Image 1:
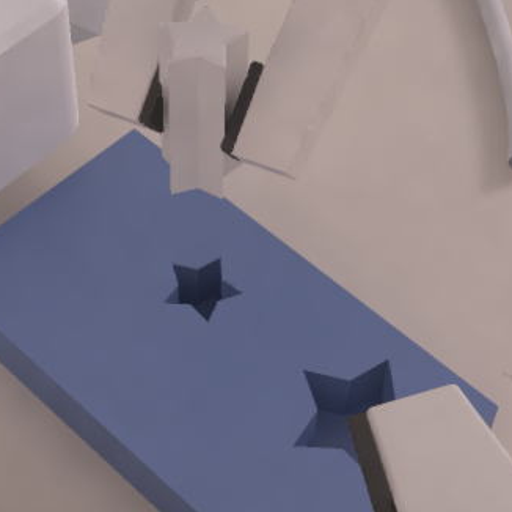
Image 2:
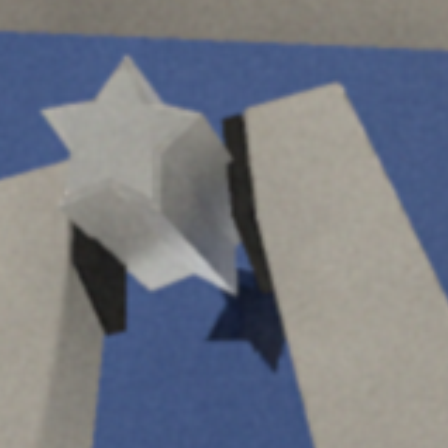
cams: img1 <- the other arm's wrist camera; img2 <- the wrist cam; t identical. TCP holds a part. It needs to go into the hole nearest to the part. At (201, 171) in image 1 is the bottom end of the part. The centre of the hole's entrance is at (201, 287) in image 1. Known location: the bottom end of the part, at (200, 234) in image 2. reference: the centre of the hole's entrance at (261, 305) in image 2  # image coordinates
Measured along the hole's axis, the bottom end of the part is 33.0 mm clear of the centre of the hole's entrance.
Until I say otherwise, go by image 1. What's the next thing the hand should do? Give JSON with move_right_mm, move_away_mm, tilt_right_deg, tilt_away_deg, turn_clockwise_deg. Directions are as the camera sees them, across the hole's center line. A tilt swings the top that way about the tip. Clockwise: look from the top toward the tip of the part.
{"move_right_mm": 0.1, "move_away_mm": 0.1, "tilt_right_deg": 0, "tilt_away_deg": 0, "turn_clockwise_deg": 20}
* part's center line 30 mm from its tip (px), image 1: (201, 42)
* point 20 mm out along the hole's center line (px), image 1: (201, 220)
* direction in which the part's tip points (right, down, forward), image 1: [0.02, 0.61, 0.79]
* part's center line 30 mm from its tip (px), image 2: (120, 142)
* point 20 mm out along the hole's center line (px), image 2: (226, 266)
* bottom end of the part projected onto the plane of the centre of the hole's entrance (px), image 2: (261, 304)
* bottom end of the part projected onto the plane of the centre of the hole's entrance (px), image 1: (200, 287)
